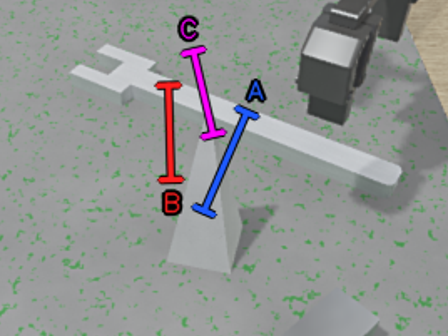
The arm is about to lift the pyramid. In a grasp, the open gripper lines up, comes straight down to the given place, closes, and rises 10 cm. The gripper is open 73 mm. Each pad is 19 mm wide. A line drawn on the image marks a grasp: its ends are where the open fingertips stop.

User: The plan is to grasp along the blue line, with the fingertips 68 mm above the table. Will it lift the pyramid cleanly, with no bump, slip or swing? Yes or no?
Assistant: Yes
